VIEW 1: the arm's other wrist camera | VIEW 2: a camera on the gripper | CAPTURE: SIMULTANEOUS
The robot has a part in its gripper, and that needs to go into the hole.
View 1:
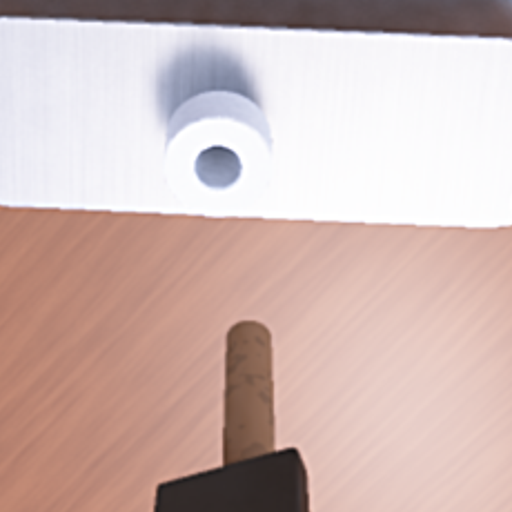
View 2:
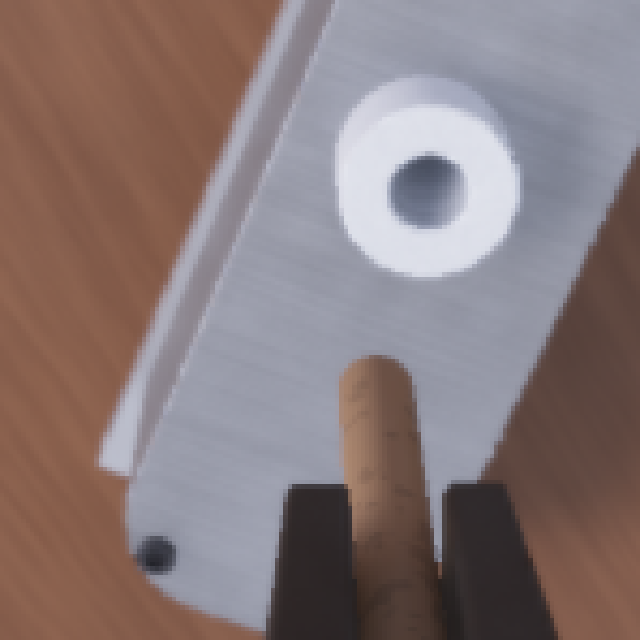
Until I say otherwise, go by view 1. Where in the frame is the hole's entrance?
[217, 167]
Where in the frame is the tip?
[248, 339]
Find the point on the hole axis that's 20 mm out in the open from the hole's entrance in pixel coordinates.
[214, 231]
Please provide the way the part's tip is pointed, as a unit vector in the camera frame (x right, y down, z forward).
[0.00, -0.34, 0.94]
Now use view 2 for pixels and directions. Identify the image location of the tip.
[375, 388]
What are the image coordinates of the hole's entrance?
[430, 193]
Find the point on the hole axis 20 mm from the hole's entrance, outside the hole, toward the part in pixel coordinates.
[444, 270]
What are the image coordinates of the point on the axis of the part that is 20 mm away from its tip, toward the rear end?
[387, 506]
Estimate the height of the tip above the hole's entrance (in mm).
38.4
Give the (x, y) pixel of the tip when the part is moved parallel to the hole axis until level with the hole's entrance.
[360, 222]
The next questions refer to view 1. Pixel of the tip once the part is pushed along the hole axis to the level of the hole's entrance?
[248, 198]
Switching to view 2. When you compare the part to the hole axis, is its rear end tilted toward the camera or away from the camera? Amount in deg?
0 degrees
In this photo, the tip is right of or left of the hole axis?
Left
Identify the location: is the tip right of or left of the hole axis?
Left
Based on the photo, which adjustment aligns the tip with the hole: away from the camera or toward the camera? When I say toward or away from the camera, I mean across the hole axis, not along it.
Toward
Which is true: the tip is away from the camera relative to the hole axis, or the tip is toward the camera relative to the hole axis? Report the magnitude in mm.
1.9 mm away
